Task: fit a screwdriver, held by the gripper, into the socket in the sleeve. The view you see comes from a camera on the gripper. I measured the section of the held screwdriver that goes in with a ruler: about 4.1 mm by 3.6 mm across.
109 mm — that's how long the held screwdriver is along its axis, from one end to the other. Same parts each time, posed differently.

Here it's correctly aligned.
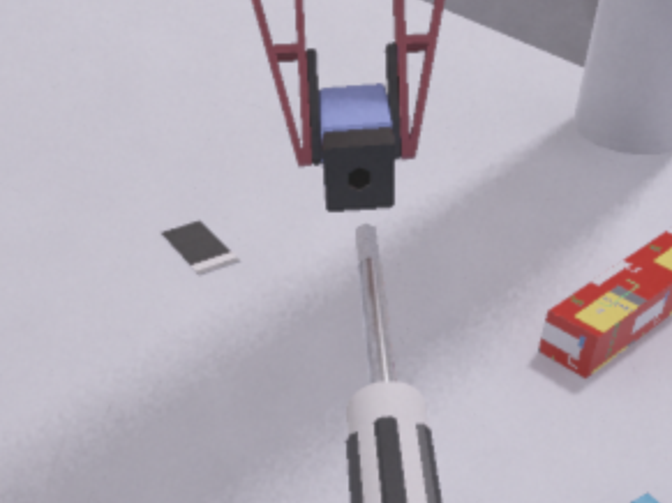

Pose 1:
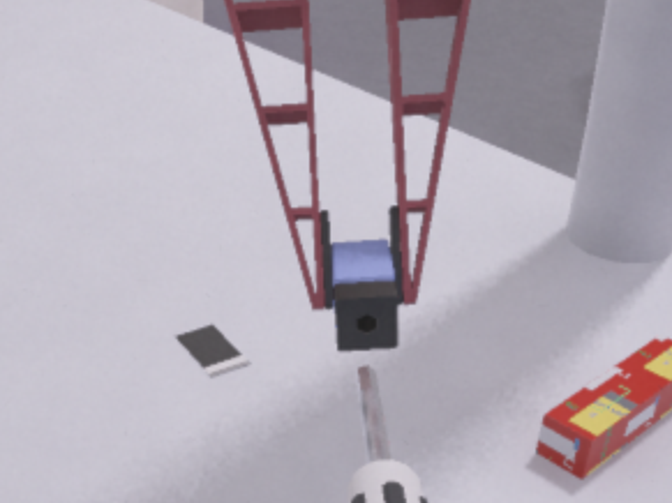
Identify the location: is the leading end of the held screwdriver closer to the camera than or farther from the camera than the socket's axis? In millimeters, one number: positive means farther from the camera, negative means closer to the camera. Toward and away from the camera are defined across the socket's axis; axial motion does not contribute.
-3.2

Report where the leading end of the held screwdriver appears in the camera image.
(365, 373)

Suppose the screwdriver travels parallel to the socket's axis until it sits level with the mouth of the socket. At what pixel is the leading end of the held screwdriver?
(358, 313)

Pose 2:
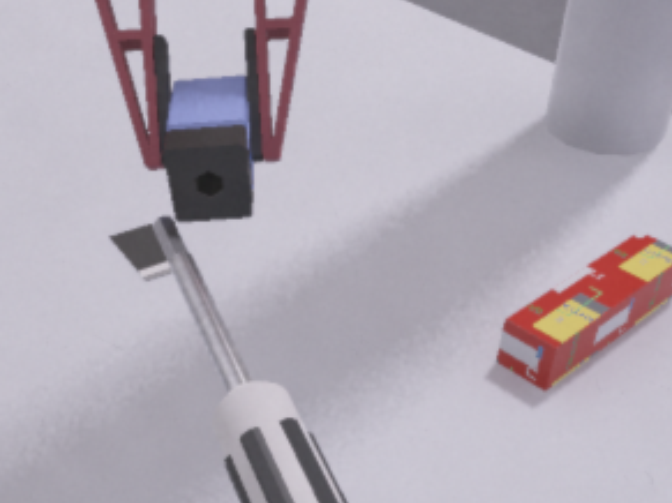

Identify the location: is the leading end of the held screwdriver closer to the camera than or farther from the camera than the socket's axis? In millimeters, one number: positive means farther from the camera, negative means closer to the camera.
+7.4

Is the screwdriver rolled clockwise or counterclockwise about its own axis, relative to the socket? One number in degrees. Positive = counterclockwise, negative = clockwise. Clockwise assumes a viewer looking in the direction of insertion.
+18.1

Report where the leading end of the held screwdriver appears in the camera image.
(163, 223)

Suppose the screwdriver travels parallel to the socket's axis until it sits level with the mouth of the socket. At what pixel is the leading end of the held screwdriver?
(164, 217)

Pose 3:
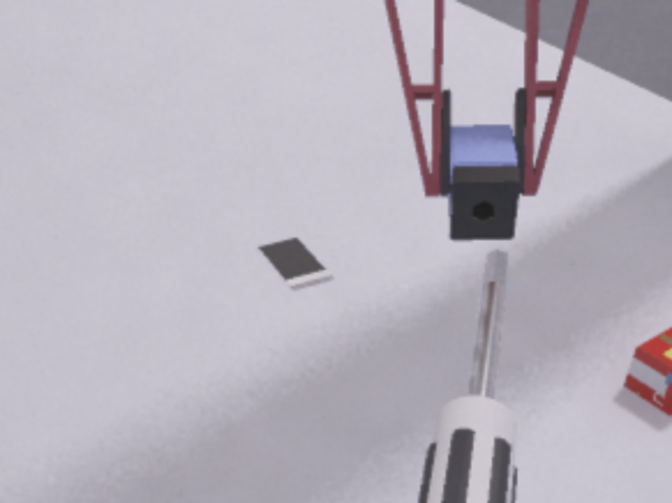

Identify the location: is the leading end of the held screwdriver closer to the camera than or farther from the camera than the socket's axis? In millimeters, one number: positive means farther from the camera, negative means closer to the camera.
-8.6

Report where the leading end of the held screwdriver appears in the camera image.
(497, 258)

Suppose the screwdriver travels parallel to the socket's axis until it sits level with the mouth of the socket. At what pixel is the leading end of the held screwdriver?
(488, 173)
